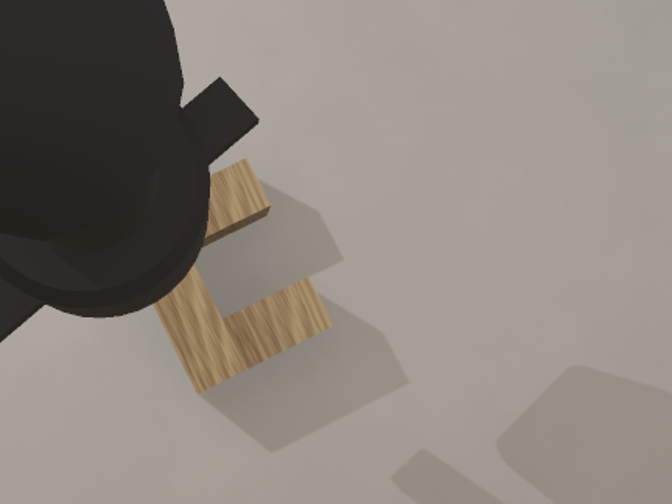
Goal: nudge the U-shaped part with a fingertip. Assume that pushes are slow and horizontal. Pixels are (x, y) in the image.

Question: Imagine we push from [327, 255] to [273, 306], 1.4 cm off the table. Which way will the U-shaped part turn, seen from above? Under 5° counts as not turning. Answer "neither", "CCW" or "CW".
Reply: CW
